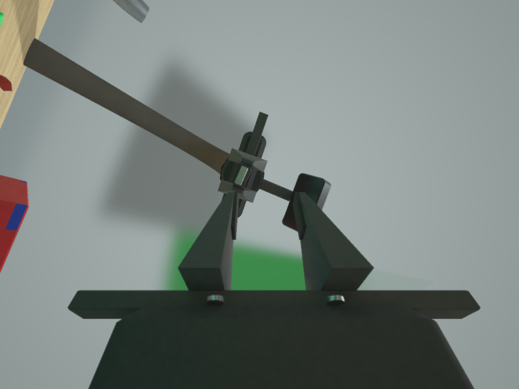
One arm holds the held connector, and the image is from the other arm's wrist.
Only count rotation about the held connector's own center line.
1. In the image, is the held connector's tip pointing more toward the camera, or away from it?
toward
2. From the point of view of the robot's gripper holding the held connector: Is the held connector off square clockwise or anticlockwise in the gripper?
anticlockwise
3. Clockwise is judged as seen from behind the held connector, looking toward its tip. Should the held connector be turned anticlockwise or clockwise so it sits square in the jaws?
clockwise
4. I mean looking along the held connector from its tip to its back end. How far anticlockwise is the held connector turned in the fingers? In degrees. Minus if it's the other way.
-5
